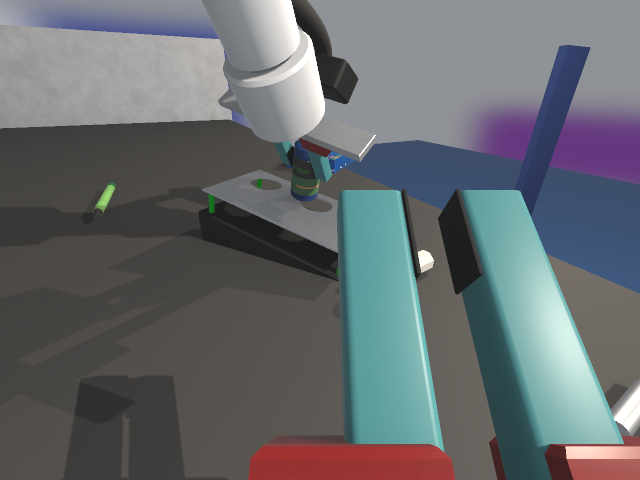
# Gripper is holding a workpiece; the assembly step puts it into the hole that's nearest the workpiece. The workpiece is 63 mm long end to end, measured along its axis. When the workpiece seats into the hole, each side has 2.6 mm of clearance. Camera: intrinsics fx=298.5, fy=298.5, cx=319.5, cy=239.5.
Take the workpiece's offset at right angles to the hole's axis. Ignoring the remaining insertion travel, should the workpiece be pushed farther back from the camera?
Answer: No.
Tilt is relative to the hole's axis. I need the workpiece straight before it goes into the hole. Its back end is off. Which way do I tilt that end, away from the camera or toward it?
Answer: Away from the camera.
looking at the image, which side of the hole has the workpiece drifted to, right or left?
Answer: left
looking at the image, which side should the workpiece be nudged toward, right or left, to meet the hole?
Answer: right
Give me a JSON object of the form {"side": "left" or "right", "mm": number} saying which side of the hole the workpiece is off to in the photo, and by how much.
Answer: {"side": "left", "mm": 13.2}
